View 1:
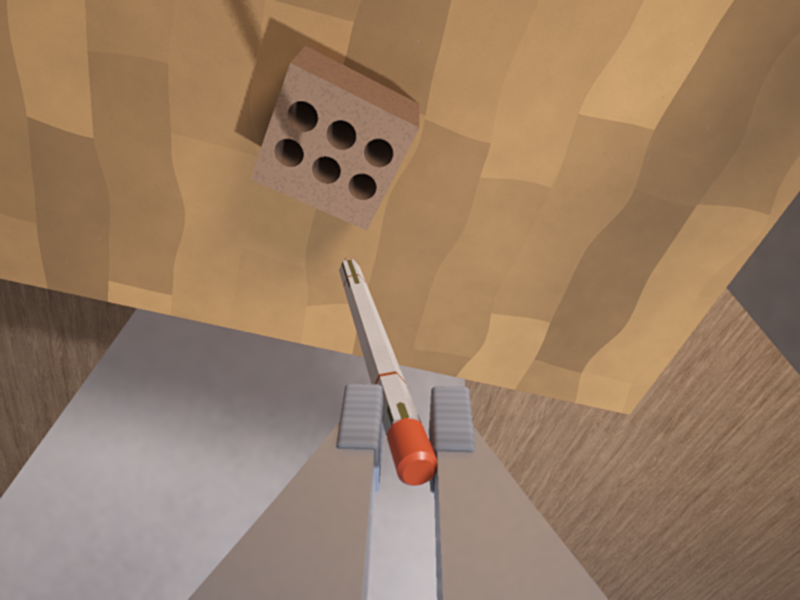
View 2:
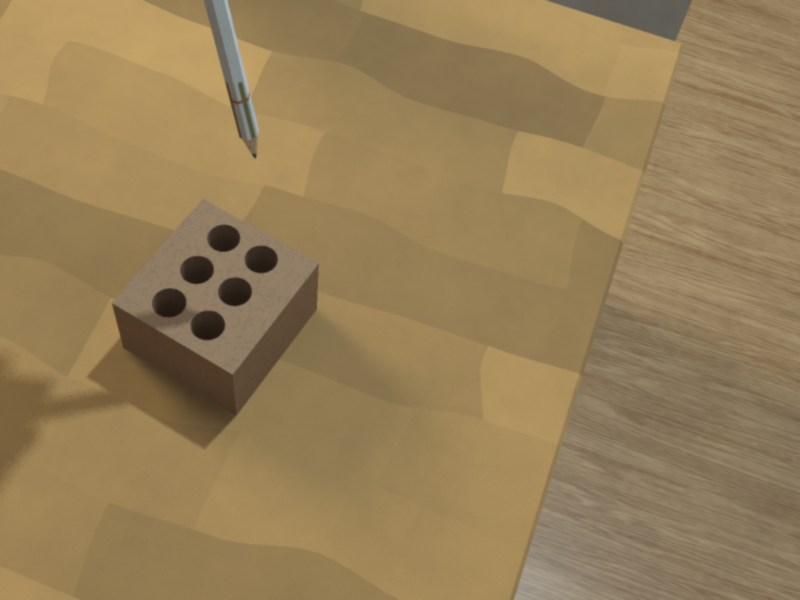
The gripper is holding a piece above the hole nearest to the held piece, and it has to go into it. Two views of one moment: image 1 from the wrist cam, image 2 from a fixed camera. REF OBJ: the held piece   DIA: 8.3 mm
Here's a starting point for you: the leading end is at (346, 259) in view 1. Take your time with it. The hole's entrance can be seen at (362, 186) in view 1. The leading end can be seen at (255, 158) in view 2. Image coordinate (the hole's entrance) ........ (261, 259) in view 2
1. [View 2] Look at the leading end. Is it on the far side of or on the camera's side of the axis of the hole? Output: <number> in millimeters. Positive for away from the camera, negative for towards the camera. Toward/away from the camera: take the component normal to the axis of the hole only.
-0.4
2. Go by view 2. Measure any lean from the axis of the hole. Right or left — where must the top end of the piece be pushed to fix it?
It must be pushed to the right.
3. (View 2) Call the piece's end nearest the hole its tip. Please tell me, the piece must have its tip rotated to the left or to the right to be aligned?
To the left.
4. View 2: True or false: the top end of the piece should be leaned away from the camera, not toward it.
False
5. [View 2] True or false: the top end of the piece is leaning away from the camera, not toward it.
True
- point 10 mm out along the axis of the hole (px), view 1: (360, 194)
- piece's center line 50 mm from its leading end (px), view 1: (362, 307)
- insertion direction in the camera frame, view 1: [0.03, -0.58, 0.81]
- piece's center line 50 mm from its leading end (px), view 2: (227, 49)
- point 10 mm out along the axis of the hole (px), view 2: (260, 247)
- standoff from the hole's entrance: 74.3 mm
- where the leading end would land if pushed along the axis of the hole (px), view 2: (259, 260)
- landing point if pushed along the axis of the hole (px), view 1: (361, 185)
